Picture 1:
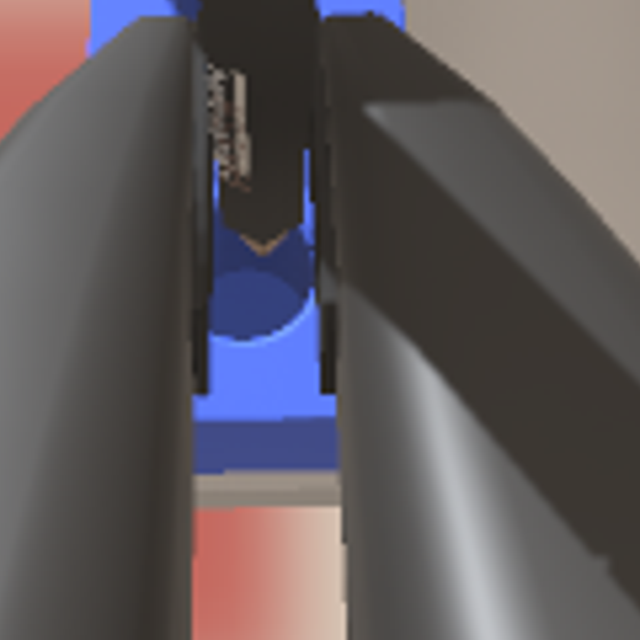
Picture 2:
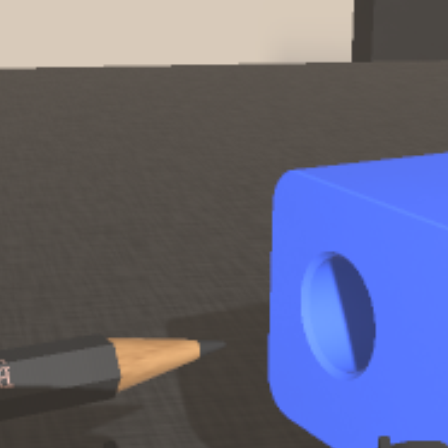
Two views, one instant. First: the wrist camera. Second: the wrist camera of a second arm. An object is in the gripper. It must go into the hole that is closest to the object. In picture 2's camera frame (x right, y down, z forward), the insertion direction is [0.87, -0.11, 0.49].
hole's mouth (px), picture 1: x=243, y=269
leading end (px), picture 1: x=262, y=252
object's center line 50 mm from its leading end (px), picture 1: x=259, y=44
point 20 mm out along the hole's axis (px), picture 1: x=239, y=213
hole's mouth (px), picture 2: x=336, y=316
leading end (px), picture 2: x=223, y=344
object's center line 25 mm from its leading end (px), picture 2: x=36, y=378
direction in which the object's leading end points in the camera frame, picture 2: [0.87, -0.11, 0.49]
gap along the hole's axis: 15.3 mm
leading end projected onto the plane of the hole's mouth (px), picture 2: x=324, y=325
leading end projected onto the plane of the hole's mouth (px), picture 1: x=263, y=291
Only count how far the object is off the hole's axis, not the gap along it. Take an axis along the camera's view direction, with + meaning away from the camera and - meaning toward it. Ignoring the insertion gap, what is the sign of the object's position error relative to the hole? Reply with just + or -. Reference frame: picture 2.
+
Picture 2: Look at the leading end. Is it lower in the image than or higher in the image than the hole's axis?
lower
